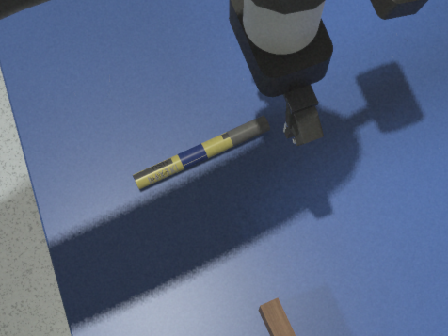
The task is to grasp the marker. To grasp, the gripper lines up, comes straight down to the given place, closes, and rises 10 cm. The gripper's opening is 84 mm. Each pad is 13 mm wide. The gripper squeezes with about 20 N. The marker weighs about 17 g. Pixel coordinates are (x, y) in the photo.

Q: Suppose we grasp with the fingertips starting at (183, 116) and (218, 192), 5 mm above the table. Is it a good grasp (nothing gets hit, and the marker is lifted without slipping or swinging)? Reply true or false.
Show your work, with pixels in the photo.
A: Way in: clear.
The fingers overlap it by 11 mm from their tips.
Width at the pads: 15 mm
Once gripped, the pads press on it head-on.
Weight: about 17 g
Center of mass: (202, 152), 2 mm horizontally from the middle of where it's gripped
The pads can hold that.
Answer: true
